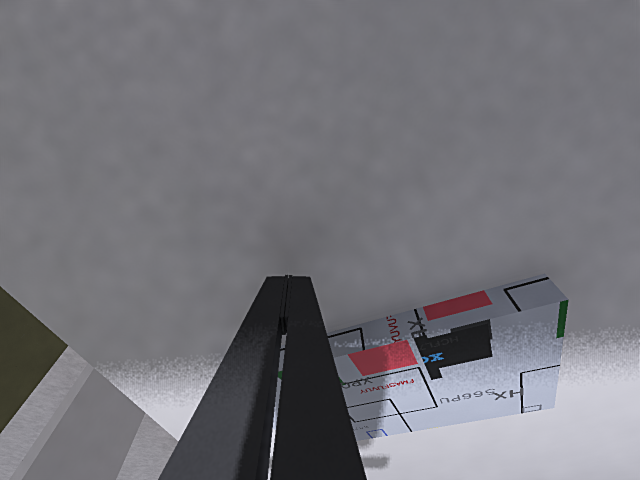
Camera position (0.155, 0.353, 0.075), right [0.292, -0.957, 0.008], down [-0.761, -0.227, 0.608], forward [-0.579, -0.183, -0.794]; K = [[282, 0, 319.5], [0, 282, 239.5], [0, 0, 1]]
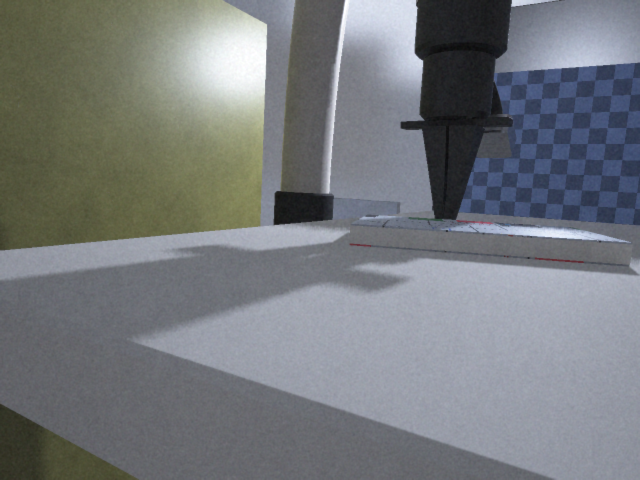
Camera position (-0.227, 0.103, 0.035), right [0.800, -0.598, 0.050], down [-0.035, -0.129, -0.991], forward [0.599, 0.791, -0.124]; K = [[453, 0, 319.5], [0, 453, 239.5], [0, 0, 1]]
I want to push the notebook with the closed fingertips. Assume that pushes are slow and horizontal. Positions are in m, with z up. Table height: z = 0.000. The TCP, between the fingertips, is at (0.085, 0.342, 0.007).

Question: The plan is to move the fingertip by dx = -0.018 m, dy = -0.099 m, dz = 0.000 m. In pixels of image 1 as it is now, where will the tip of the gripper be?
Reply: (498, 355)

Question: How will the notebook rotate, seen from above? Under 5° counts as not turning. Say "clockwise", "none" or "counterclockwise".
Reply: clockwise

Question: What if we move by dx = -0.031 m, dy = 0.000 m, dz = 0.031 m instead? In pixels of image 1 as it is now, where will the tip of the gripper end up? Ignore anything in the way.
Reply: (259, 420)

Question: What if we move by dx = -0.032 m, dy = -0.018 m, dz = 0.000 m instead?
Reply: (315, 343)
